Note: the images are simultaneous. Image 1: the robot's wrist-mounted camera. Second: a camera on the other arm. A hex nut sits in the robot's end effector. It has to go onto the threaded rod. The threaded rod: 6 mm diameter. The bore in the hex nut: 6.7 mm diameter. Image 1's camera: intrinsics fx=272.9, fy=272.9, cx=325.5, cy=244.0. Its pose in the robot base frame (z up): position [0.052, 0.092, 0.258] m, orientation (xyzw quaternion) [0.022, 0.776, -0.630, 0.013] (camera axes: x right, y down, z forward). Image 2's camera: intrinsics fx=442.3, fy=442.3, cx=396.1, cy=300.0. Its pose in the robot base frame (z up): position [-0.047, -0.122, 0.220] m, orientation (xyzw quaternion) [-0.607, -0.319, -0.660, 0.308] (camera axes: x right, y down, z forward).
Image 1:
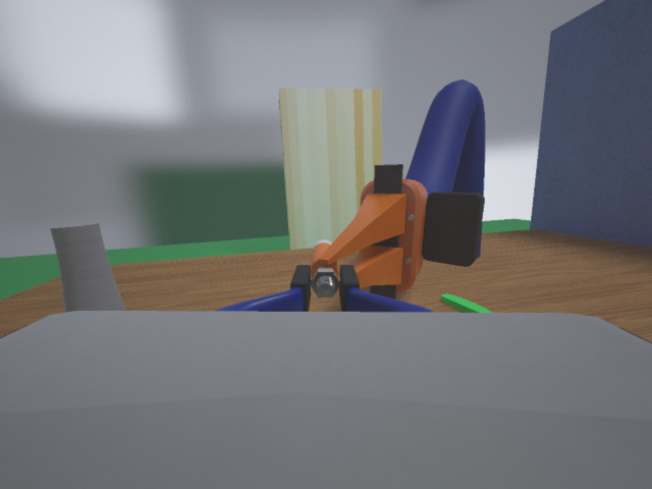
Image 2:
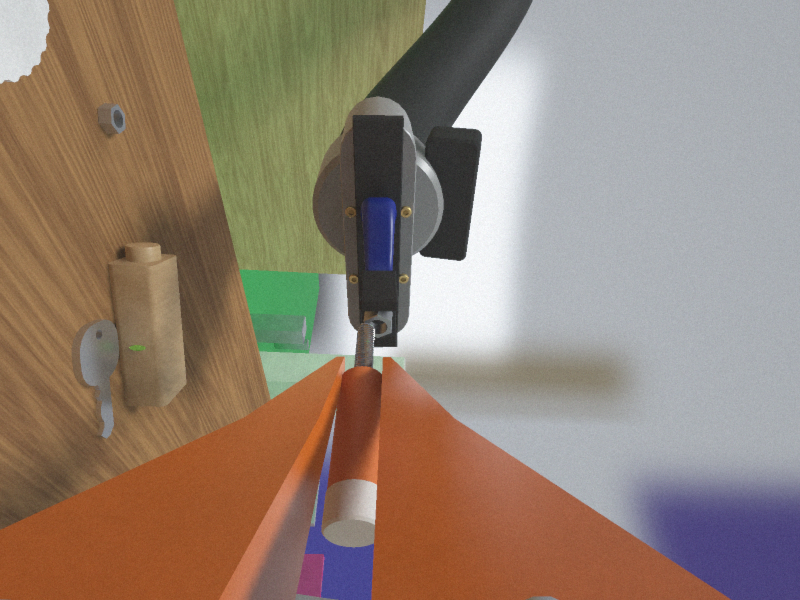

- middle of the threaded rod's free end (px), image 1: (325, 289)
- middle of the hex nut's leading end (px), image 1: (324, 280)
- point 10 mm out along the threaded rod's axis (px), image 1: (325, 299)
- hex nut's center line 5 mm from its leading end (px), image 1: (325, 284)
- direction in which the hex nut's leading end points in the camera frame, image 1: [-0.05, -0.15, 0.99]
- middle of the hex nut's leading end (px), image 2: (377, 327)
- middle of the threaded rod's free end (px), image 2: (366, 329)
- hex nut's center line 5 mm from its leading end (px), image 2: (378, 317)
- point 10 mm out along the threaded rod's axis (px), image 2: (367, 310)
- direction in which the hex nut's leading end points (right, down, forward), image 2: [-0.03, 0.63, -0.77]
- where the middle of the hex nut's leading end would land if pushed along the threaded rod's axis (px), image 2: (377, 329)
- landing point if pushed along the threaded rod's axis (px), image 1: (324, 279)
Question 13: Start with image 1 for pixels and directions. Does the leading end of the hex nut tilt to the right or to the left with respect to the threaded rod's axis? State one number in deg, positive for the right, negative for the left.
-2
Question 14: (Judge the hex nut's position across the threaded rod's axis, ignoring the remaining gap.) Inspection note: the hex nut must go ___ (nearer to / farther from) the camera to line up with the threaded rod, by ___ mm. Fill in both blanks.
Farther from, 4 mm
